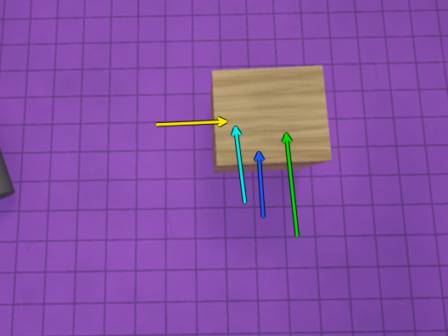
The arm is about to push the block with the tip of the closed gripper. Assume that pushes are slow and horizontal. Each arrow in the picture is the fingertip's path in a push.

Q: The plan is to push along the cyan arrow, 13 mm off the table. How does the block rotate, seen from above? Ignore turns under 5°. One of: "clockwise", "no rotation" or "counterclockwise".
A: clockwise
